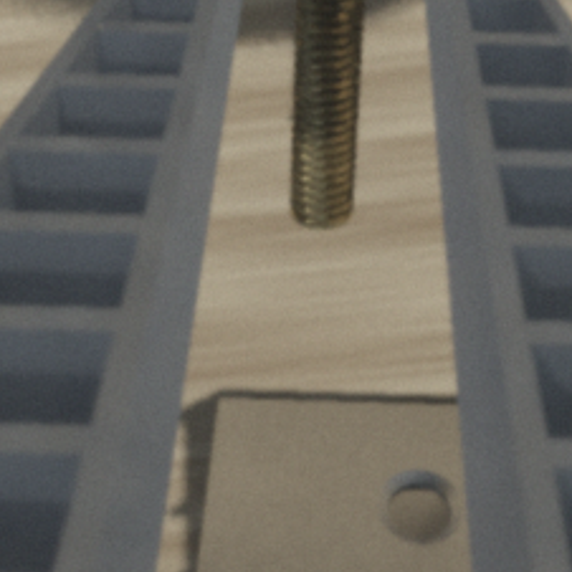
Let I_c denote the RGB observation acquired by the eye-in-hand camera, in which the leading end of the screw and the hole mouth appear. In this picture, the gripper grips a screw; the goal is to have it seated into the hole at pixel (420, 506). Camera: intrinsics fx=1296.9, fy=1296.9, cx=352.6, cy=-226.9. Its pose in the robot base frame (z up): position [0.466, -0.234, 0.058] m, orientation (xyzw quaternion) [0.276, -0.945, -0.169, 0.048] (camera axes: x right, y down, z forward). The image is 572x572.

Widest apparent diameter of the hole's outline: 65 px
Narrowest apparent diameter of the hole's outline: 55 px
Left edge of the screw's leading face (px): [289, 208]
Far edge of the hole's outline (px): [420, 478]
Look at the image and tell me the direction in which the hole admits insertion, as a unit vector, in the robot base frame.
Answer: [-0.51, 0.86, 0.00]
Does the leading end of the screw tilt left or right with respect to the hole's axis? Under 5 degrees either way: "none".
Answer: none
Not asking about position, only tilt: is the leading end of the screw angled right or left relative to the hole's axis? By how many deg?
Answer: Left, 0.6 degrees
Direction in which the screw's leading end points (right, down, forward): [-0.05, 0.94, 0.35]
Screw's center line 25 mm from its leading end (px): [329, 31]
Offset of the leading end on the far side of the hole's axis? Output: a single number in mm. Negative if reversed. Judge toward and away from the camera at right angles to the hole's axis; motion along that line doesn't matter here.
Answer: 0.1
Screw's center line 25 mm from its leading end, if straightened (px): [326, 31]
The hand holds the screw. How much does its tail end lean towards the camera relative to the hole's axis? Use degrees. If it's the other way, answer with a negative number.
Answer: 0.0
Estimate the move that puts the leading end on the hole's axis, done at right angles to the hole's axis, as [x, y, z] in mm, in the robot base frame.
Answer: [-12.3, -7.3, 0.8]
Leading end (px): [321, 211]
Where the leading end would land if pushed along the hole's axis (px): [312, 497]
